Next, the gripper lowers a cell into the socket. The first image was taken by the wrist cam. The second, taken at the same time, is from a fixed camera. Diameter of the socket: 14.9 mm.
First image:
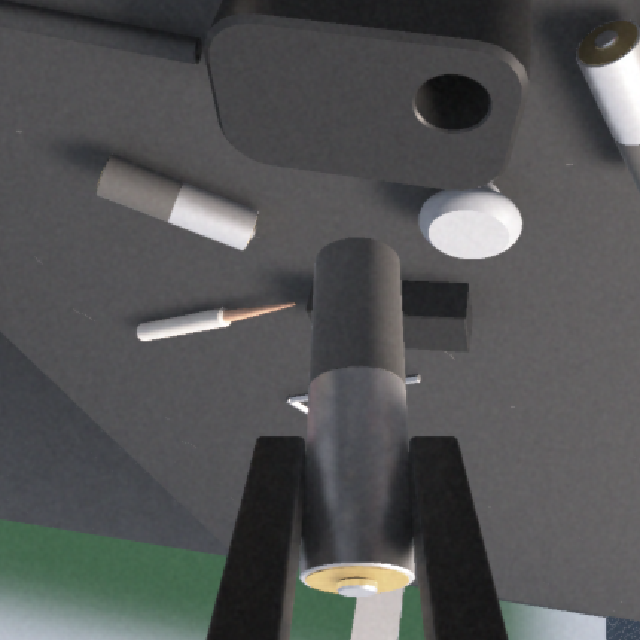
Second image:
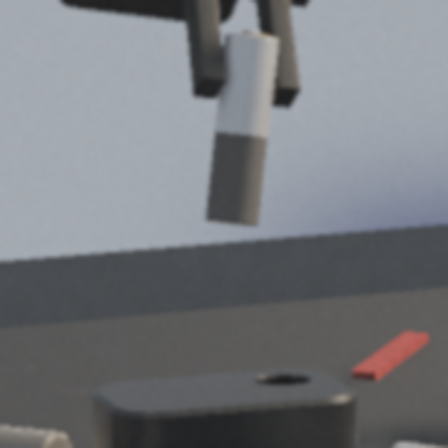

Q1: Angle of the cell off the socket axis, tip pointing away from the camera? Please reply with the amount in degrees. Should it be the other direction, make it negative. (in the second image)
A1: -7
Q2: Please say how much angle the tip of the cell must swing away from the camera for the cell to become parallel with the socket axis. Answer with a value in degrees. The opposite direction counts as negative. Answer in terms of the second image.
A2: 7
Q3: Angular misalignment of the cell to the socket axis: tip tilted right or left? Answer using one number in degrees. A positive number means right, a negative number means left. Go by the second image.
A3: -8
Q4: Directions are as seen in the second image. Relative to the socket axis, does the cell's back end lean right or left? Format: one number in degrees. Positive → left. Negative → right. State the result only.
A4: -8
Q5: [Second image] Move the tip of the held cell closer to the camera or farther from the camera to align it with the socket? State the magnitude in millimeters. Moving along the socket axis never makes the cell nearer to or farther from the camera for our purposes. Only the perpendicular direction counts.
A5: 1.9 mm farther
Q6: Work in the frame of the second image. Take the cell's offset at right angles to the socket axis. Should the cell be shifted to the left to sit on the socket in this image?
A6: No
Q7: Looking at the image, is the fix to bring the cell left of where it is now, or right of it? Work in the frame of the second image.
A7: The fix is to bring it right.
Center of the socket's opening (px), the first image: (451, 105)
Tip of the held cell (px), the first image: (357, 262)
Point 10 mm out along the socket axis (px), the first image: (447, 141)
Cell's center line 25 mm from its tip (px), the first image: (357, 398)
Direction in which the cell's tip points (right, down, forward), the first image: [0.00, -0.79, 0.61]
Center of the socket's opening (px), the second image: (282, 379)
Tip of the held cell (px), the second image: (231, 224)
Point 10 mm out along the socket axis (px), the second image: (281, 342)
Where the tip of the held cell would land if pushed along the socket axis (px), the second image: (235, 382)
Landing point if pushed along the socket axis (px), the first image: (391, 90)
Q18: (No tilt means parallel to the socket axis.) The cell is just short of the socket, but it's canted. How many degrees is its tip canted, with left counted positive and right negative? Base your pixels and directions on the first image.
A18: +9°
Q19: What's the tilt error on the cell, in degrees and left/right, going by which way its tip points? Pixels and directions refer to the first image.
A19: 9° left
